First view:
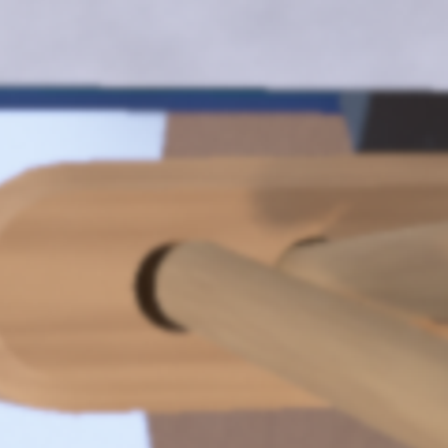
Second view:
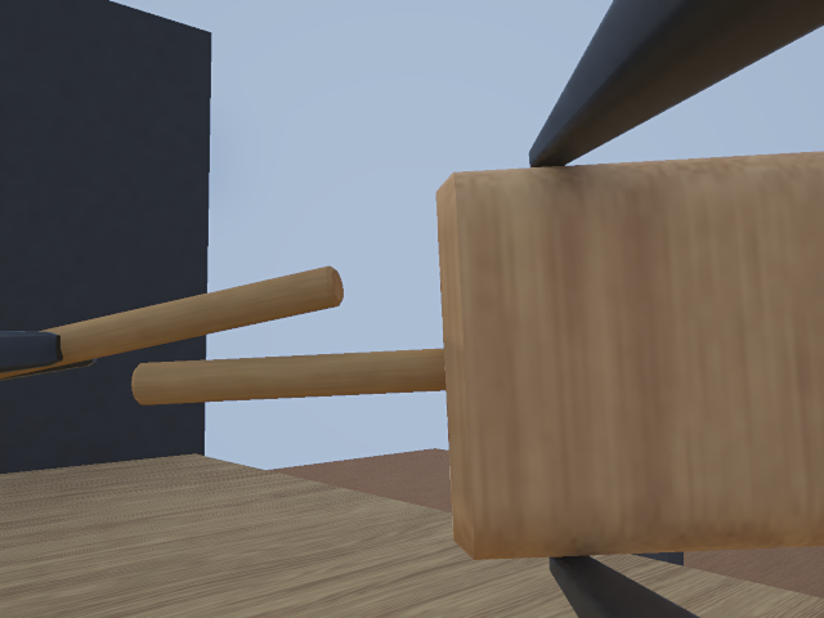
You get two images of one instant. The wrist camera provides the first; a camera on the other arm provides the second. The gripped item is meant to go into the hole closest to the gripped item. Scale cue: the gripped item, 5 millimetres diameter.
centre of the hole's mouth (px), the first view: [179, 287]
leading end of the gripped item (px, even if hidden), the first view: [194, 282]
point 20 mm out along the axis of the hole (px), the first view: [259, 277]
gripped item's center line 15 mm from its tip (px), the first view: [300, 331]
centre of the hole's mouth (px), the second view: [441, 294]
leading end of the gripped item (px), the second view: [337, 285]
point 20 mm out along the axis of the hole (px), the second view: [272, 303]
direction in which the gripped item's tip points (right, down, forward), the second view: [0.96, -0.20, -0.22]
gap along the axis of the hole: 12.1 mm
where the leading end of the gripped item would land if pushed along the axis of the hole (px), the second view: [440, 279]
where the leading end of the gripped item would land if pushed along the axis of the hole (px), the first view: [151, 287]

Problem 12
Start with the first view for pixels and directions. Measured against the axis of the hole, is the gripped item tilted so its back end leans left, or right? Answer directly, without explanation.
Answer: right

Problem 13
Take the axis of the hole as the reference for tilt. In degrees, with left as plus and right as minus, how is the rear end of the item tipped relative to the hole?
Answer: -8°

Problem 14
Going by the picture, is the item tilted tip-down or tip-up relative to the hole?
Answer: tip-up

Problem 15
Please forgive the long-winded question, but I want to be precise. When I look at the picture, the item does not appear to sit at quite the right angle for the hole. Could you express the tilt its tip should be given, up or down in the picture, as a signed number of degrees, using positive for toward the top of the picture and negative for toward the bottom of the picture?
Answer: -11°
